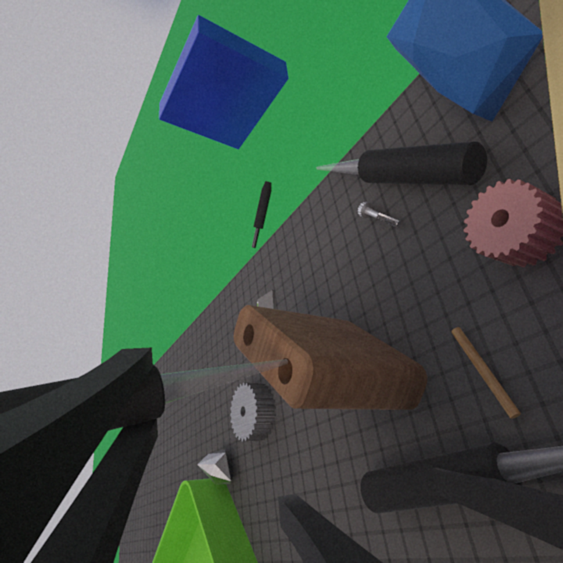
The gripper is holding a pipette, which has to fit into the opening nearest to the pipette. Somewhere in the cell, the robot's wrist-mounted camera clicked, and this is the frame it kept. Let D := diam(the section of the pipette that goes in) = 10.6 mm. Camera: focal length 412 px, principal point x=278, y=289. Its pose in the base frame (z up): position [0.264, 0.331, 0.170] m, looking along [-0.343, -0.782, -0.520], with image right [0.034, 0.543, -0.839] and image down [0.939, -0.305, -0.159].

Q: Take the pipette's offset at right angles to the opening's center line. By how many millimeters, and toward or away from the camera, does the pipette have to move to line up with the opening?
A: 2.6 mm away from the camera.
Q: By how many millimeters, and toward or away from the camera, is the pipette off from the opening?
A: 2.6 mm toward the camera.
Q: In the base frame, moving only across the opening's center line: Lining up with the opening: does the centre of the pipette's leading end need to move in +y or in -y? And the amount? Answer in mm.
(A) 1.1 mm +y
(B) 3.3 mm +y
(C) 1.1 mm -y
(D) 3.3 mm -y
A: D
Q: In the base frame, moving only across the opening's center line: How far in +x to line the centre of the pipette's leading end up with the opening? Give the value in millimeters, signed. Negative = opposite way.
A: 3.5
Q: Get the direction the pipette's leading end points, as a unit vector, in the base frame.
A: [-0.24, 0.08, -0.97]
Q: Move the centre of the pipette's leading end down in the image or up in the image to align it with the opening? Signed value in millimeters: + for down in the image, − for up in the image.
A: 4.1
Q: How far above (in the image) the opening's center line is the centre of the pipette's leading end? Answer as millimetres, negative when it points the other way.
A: 4.1
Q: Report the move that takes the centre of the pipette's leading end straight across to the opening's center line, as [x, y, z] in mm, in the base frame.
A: [3.5, -3.3, 0.0]
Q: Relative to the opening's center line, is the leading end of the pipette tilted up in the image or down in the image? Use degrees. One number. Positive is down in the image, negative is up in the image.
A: -14
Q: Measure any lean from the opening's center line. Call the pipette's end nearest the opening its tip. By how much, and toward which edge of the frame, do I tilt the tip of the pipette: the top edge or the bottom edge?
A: 14° toward the bottom edge
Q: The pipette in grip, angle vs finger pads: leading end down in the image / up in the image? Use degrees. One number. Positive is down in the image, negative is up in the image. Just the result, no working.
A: 0
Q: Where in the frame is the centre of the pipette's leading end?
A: x=286, y=361
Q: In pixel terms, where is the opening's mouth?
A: x=285, y=371
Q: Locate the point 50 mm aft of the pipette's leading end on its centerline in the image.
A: x=169, y=387
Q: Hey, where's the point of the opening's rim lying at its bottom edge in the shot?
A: x=284, y=384
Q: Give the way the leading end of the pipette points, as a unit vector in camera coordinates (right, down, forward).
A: [0.85, -0.09, 0.53]
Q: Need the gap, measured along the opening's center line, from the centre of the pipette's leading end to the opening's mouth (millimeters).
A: 1.3 mm
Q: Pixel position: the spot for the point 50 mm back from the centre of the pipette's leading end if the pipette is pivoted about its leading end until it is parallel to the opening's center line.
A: x=170, y=351
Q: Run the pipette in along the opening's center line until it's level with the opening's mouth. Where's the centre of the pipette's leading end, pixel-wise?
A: x=289, y=361
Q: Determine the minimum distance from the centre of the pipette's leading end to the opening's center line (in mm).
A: 4.8 mm
